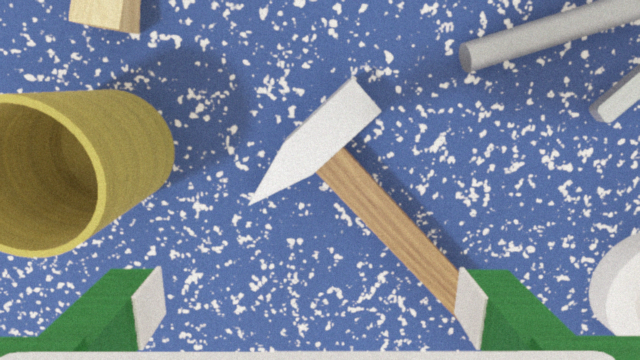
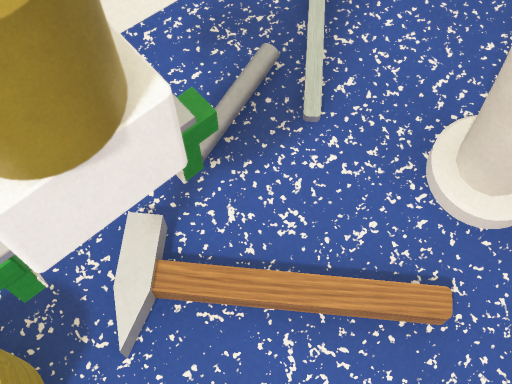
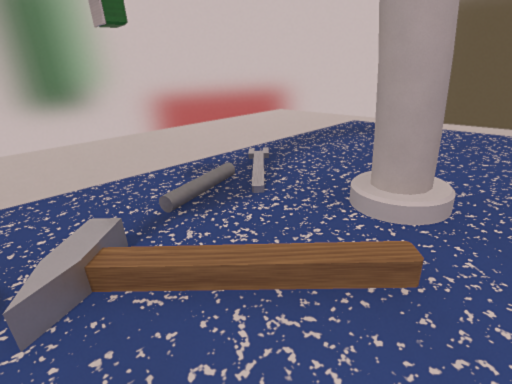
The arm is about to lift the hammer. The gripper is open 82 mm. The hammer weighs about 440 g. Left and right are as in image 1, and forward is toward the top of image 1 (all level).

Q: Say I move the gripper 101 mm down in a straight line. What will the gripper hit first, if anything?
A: Nothing
